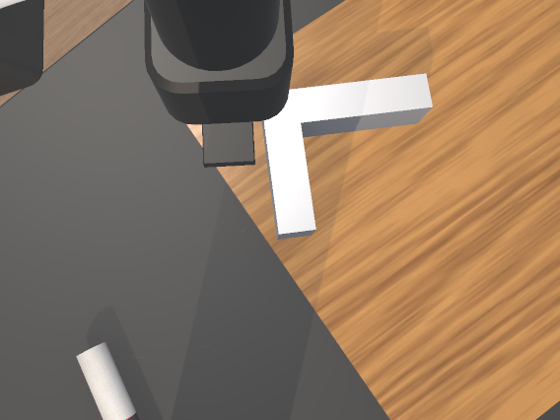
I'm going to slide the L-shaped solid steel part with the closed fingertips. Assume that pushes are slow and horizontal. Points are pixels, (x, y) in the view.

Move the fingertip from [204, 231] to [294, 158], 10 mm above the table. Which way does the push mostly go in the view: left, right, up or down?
right

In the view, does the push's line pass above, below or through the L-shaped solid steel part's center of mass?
Through it

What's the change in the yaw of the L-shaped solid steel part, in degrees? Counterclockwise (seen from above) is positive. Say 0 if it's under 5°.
0
